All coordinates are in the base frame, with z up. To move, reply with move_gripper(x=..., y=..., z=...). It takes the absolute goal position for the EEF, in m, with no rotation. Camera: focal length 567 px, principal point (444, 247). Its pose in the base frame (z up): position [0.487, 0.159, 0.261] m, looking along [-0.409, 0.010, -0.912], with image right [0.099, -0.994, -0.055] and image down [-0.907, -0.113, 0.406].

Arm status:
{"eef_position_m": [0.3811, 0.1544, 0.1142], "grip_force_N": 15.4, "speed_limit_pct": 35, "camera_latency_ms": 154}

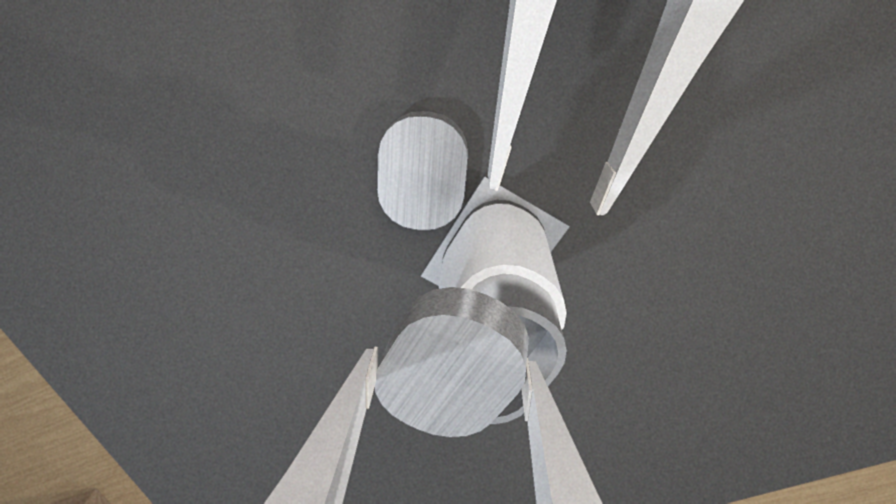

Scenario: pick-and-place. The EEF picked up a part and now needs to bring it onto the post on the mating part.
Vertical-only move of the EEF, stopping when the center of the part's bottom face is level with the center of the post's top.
move_gripper(x=0.3811, y=0.1544, z=0.1084)
